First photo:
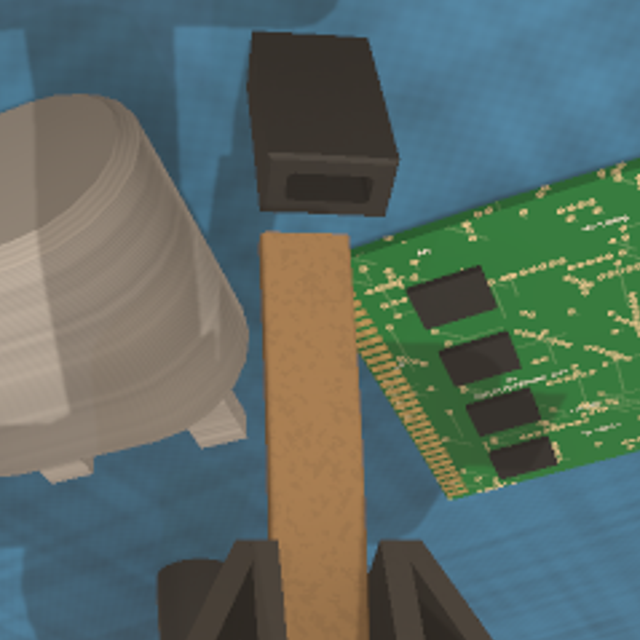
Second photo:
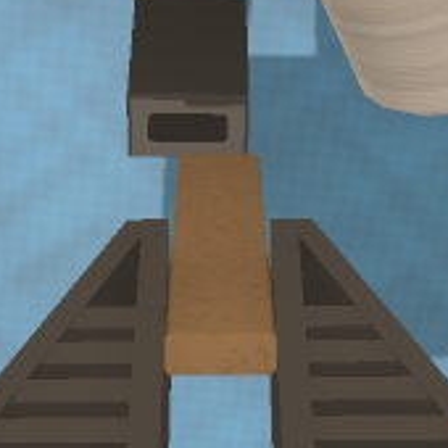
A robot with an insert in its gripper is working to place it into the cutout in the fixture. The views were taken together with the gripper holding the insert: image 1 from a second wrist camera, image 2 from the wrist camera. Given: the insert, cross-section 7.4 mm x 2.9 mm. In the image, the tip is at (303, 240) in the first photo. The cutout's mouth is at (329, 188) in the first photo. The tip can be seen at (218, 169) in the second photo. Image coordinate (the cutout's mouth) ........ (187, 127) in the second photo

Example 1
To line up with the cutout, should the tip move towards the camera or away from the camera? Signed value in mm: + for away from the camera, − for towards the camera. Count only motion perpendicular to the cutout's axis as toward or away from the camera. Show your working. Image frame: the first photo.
The first photo: tip at (303, 240), cutout at (329, 188)
The second photo: tip at (218, 169), cutout at (187, 127)
Let g be the gap along the axis, d the offset away from the first photo's camera, and s the offset to the right in the first photo
s ≈ -2.9 mm
In the first photo it looks 4.1 mm out along the axis: 0.68 g + 0.74 d + 0.02 s = 4.1
In the second photo it looks 3.7 mm out along the axis: 0.55 g - 0.81 d + 0.21 s = 3.7
Solving: g = 6.8 mm, d = -0.7 mm
=> 0.7
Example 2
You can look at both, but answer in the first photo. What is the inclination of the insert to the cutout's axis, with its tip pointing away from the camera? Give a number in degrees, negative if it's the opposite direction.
-18
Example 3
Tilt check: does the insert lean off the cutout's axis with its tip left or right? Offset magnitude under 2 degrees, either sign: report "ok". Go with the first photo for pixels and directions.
Right
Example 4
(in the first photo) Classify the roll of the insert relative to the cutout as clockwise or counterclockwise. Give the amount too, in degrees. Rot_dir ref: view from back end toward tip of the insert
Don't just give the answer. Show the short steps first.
Across its tip, its midline runs from (259, 239) to (347, 241)
Matched to the cutout, that would run from (259, 239) to (346, 242)
So it's rolled about 1° counterclockwise
=> 1 degree counterclockwise
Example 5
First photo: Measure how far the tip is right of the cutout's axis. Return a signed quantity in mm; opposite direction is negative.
-2.9
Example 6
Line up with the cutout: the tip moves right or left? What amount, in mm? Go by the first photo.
2.9 mm right
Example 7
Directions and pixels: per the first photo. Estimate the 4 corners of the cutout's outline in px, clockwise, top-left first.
(287, 173), (374, 177), (368, 203), (283, 199)
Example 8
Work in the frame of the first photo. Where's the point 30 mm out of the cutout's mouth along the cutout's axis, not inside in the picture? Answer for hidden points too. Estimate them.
(371, 474)
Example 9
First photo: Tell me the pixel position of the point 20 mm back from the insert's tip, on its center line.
(314, 471)
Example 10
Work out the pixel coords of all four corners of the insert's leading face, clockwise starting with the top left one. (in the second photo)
(178, 154), (259, 153), (259, 184), (178, 185)
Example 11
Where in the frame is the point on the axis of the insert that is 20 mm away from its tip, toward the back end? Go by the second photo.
(219, 239)
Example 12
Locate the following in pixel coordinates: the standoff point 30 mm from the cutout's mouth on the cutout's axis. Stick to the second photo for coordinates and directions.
(183, 337)
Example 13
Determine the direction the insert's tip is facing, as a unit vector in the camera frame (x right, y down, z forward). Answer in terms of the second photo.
[-0.01, -0.12, 0.99]
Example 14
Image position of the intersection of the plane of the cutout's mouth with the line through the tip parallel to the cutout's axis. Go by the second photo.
(218, 128)
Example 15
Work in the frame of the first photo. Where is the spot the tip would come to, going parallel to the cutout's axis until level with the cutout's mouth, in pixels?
(296, 187)
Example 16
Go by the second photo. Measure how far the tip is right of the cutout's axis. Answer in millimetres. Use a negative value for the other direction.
2.9
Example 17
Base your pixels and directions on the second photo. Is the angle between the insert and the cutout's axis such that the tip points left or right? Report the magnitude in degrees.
0 degrees
